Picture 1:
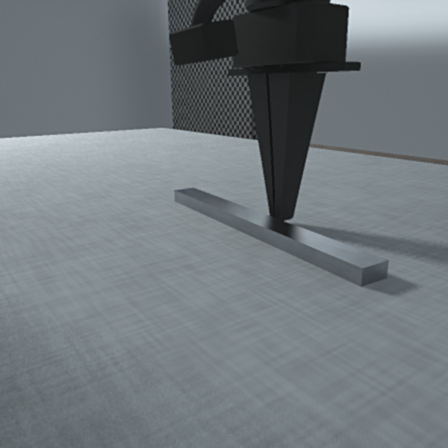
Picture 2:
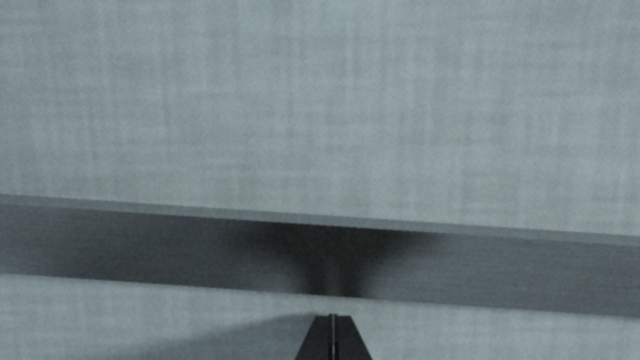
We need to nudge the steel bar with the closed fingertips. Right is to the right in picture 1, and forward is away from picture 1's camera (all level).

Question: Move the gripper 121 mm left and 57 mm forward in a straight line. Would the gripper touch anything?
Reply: Yes.
